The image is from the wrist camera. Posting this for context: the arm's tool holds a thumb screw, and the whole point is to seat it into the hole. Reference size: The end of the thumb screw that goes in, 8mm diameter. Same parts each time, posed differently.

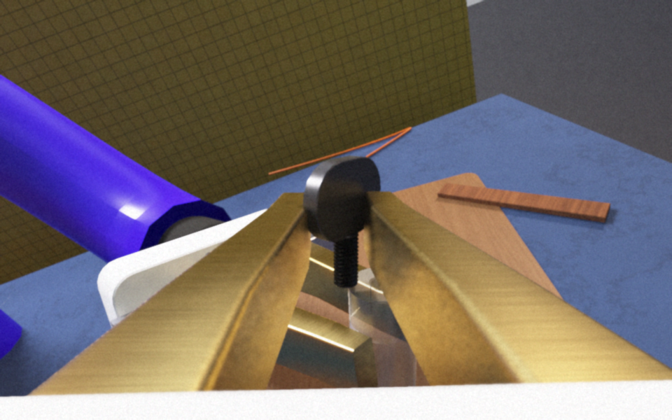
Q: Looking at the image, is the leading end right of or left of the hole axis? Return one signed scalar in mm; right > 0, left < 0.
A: -12.0
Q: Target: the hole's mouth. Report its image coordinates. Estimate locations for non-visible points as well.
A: (382,282)
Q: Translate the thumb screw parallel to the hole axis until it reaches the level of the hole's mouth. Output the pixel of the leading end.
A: (346,287)

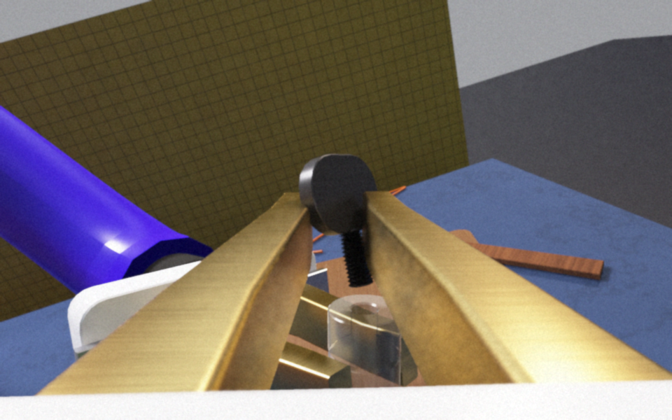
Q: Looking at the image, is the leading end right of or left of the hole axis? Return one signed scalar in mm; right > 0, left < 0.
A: -1.0
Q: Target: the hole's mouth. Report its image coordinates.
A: (364,308)
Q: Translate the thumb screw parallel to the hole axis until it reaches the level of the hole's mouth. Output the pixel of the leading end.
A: (361,309)

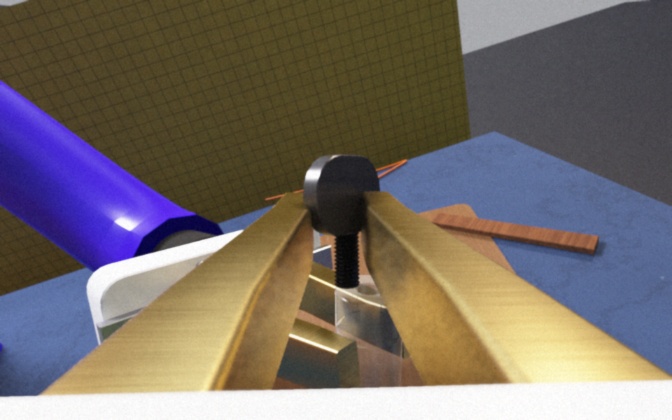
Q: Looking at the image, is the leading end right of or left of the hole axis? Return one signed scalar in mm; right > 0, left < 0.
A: -7.2
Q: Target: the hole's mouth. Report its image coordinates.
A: (369,288)
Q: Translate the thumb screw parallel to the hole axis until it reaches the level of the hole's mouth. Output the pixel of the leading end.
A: (347,299)

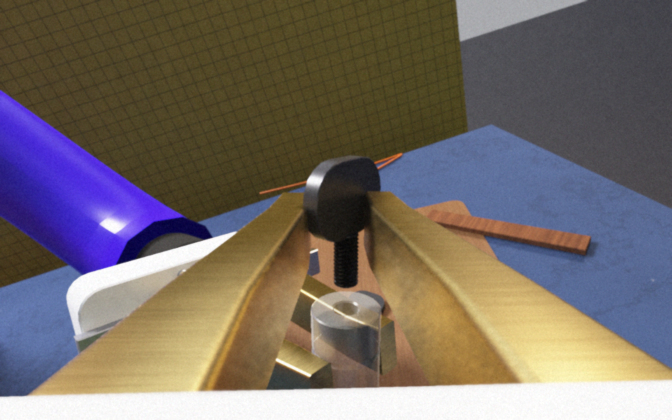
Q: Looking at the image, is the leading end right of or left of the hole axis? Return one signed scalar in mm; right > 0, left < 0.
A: 0.0
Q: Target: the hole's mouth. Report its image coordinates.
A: (345,307)
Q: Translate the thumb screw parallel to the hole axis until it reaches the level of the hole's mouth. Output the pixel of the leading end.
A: (345,307)

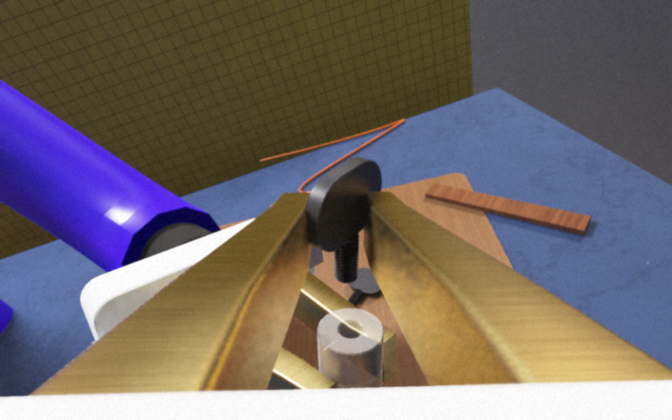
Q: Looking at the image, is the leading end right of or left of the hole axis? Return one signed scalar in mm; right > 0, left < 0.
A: -1.4
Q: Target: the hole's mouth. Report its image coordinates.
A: (350,328)
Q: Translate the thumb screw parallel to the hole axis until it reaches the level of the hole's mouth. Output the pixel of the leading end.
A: (346,319)

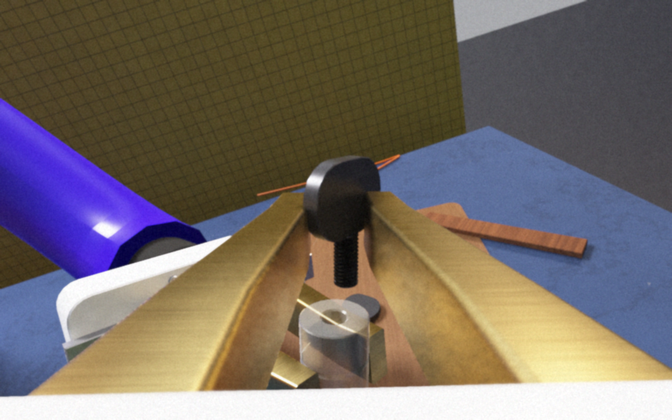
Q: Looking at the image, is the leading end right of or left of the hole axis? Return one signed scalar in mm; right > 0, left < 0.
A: 3.8
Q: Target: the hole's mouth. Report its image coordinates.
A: (334,316)
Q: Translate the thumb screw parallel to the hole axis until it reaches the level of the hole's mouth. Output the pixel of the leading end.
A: (345,313)
